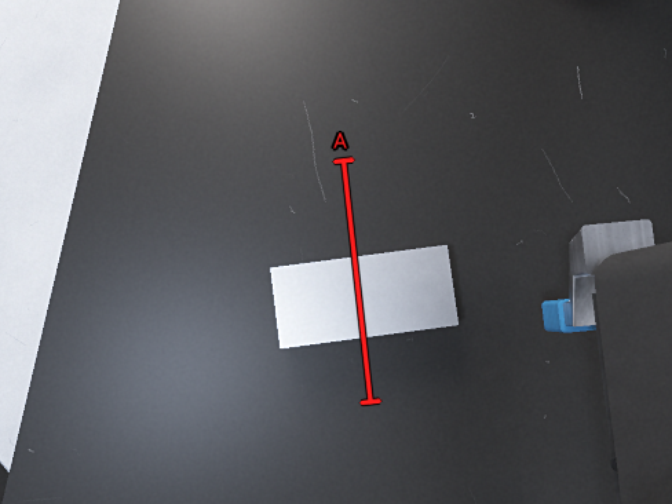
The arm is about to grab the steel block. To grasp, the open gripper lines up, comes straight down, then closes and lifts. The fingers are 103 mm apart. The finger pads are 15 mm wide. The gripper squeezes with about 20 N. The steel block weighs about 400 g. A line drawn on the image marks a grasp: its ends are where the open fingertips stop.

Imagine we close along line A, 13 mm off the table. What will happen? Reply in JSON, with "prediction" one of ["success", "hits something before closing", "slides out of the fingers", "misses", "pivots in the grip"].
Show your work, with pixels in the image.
Open fingertips: [343, 160] and [370, 401]
Way in: clear.
The fingers overlap it by 8 mm from their tips.
Width at the pads: 33 mm
Once gripped, the pads press on it head-on.
Weight: about 400 g
Center of mass: [363, 297], 2 mm horizontally from the middle of where it's gripped
The pads can hold that.
Answer: {"prediction": "success"}
